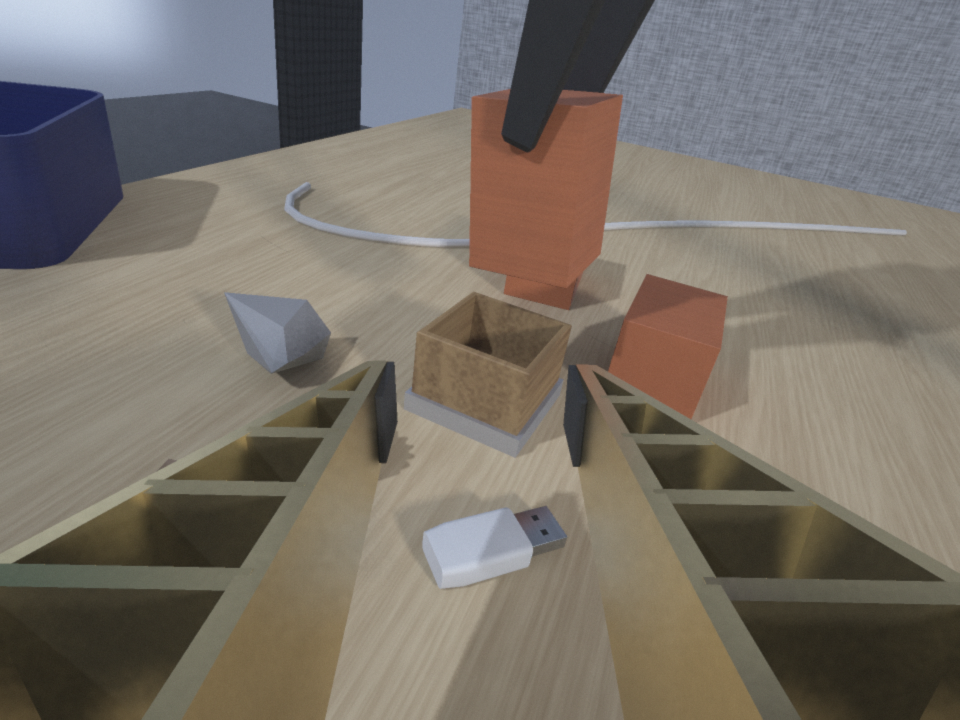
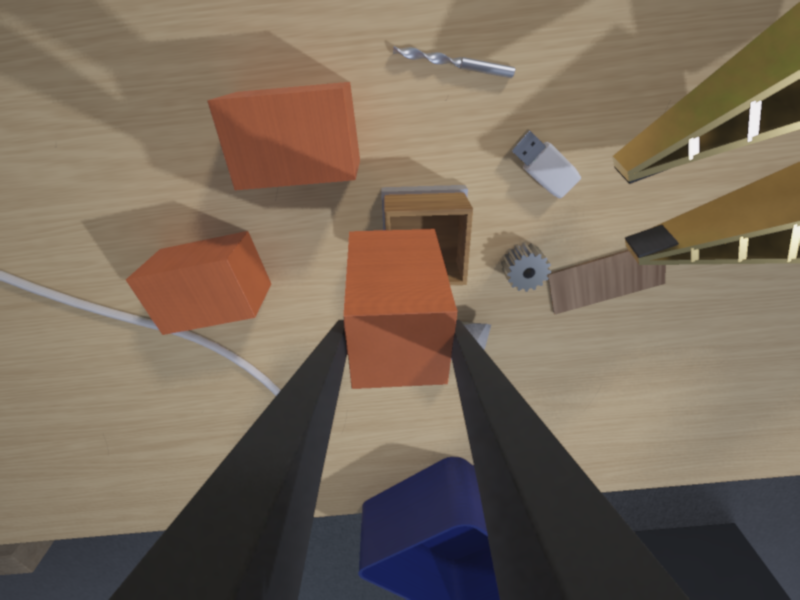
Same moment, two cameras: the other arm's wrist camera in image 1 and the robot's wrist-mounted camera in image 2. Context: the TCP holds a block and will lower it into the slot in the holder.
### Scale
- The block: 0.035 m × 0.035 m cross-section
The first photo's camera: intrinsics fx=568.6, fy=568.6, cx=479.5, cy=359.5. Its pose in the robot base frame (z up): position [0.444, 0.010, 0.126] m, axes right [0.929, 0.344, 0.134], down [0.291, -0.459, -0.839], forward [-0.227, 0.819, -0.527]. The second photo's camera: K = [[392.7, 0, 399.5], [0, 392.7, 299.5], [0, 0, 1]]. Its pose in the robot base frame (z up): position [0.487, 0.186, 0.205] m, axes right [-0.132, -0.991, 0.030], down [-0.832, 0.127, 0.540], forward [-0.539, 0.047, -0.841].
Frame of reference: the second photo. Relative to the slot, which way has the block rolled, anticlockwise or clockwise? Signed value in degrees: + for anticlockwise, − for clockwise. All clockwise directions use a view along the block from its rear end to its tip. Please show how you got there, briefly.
Across its tip, its midline runs from (352, 266) to (431, 264)
Matched to the slot, that would run from (352, 267) to (431, 263)
So it's rolled about 1° clockwise
=> -1
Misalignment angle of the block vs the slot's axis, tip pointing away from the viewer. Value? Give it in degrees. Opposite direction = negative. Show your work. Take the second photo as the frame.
Tip at (392, 265)
50 mm back along its center line: (399, 347)
If it were straight, that would be at (394, 336)
The difference has a component of 12.7 px away from the viewer
At about 2.35 px/mm, that's 12.7 / 2.35 = 5.4 mm
Its rear end leans asin(5.4 / 50) = 6° that way, so its tip points toward the viewer
=> -6
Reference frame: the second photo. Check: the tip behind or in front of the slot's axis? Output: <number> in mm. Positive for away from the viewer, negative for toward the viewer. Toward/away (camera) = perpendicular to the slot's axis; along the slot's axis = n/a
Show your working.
The second photo: tip at (392, 265), slot at (428, 250)
The first photo: tip at (536, 260), slot at (498, 327)
Let g be the gap along the axis, d the offset away from the second photo's camera, and s the offset to the right in the second photo
s ≈ -17.3 mm
In the second photo it looks 2.9 mm out along the axis: 0.44 g + 0.89 d + 0.09 s = 2.9
In the first photo it looks 25.4 mm out along the axis: 0.88 g + 0.12 d - 0.46 s = 25.4
Solving: g = 20.5 mm, d = -5.1 mm
=> -5.1
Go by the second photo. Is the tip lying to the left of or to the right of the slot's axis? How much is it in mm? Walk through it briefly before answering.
Tip at (392, 265), slot at (428, 250)
Gap along the axis ≈ 20.5 mm
Pushed straight in, it lands at (391, 245)
Its miss has a component of 35.8 px to the left
Scale that way ≈ 2.07 px/mm
Offset = 35.8 / 2.07 = 17.3 mm
=> Left, 17.3 mm
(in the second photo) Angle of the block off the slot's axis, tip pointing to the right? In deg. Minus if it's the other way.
-1
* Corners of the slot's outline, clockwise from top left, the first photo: (426, 331), (475, 294), (564, 325), (525, 368)
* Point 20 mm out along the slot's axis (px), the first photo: (507, 274)
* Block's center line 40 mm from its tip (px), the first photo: (546, 140)
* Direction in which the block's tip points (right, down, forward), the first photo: [-0.02, 0.85, 0.52]
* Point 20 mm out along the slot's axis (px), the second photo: (432, 270)
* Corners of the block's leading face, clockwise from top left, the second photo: (349, 231), (434, 228), (429, 295), (354, 298)
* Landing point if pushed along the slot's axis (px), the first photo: (526, 312)
